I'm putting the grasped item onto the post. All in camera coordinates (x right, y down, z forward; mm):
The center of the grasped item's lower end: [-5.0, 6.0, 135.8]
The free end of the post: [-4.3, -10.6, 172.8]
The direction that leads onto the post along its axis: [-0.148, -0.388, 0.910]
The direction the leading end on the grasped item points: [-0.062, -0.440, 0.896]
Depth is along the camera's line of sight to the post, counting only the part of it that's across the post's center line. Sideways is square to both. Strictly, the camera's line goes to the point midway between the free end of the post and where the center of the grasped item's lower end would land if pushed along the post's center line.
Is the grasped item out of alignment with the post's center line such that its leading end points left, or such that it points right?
right
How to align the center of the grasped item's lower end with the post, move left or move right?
right
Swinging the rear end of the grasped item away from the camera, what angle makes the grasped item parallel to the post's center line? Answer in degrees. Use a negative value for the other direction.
-2
